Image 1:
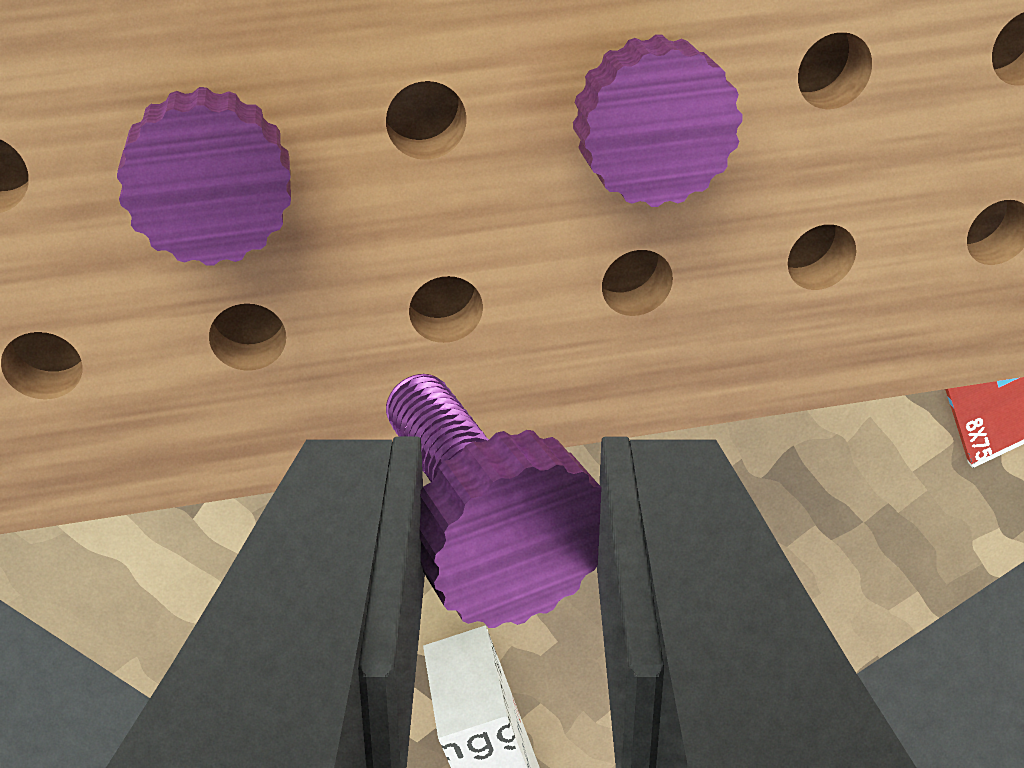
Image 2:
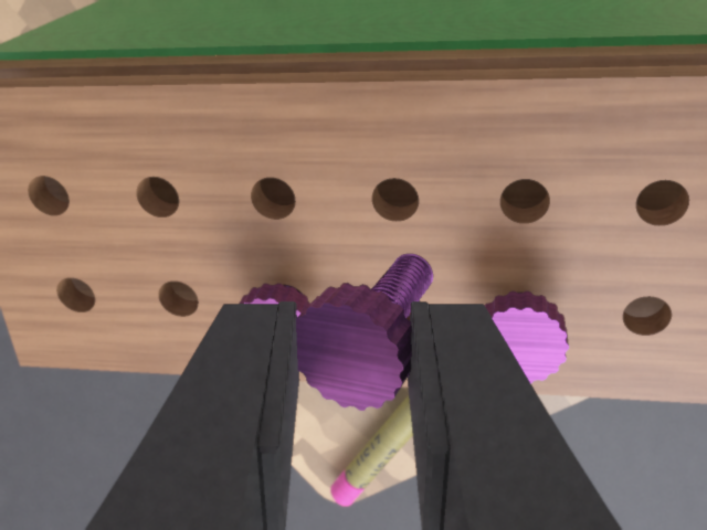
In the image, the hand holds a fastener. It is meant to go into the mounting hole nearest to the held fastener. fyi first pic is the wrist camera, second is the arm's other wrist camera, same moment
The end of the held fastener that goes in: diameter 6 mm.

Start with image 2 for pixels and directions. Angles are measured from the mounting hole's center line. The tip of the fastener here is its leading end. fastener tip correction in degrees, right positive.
-15
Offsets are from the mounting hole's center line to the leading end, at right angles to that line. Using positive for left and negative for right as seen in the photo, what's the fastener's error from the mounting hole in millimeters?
-5.3 mm
